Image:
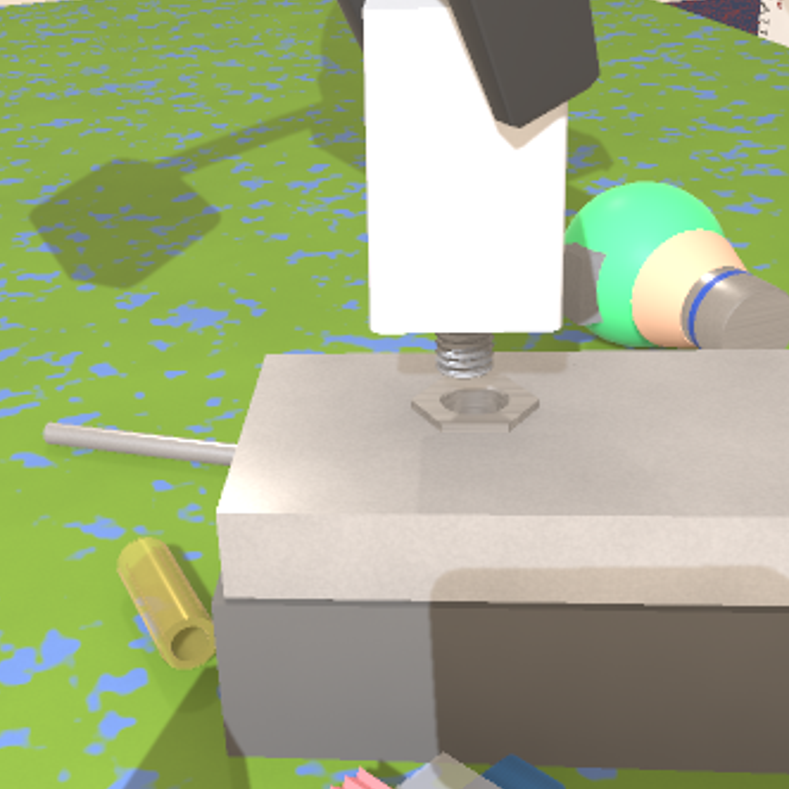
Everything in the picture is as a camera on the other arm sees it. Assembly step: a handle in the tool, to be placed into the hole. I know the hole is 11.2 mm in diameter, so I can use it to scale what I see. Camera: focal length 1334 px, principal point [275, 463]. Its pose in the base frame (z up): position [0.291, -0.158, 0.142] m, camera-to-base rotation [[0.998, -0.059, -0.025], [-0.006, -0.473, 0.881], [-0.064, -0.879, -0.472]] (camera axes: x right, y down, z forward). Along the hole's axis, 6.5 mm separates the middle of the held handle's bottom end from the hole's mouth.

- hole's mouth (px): [474, 399]
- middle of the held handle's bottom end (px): [464, 367]
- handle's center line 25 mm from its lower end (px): [464, 227]
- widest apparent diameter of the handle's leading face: 56 px
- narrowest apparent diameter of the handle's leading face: 23 px
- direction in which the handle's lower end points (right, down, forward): [0.06, 0.88, 0.47]
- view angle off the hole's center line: 64°
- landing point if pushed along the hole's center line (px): [464, 401]
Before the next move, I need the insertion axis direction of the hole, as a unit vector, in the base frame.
[0.00, 0.00, -1.00]
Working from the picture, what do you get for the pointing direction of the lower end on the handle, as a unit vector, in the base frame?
[0.00, 0.00, -1.00]
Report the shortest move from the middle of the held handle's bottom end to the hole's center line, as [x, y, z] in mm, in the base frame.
[1.9, 0.8, 0.0]
